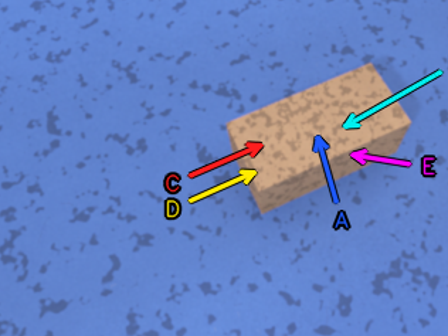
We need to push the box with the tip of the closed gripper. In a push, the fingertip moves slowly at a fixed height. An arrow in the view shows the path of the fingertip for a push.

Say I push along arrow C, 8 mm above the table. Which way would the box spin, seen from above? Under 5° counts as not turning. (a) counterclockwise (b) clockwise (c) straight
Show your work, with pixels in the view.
The push goes from (190, 175) to (260, 145).
In the view, it goes mostly right.
The center of mass is at (316, 138). Projected to the push's height, it's at (315, 146).
The push's line passes above the center of mass.
Pushing right, above the center of mass, turns it clockwise.
Answer: b
